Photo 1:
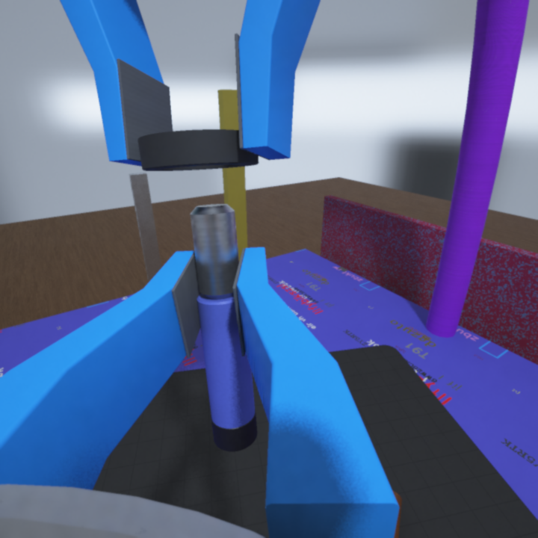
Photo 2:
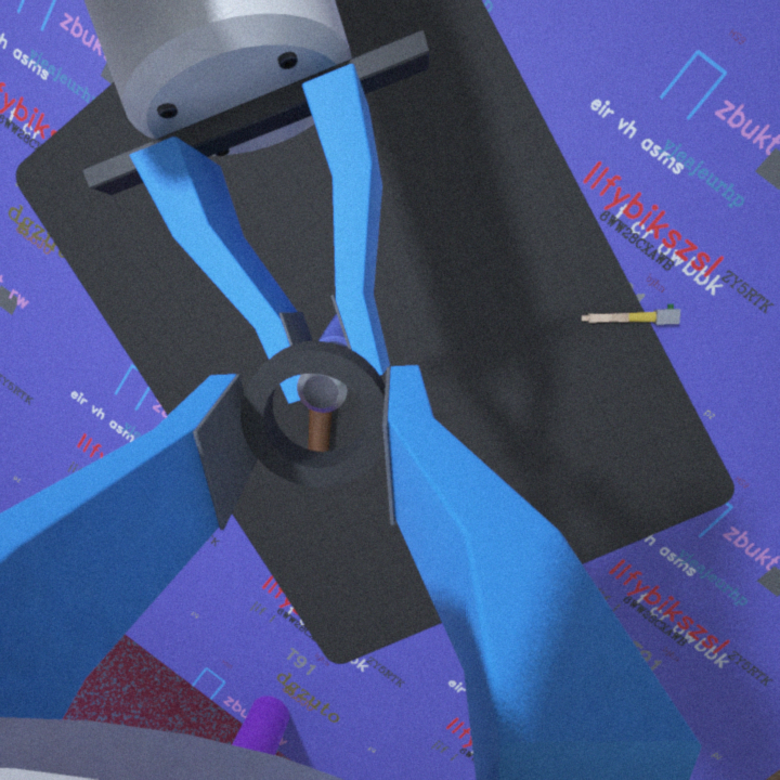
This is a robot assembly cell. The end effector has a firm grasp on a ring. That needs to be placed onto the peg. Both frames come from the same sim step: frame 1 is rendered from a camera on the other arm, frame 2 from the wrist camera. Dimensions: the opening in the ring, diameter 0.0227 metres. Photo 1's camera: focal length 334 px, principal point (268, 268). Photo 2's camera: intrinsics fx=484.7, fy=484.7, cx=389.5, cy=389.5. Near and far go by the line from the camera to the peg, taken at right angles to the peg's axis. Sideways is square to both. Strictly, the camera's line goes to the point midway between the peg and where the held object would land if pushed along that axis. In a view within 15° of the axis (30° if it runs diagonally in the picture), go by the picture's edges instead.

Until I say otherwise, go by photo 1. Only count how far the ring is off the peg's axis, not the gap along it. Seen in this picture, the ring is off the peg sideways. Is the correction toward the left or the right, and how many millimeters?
Toward the right, 1.6 mm

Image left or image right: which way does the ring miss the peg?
Image left

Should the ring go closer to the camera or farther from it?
Closer

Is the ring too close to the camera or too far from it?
Too far
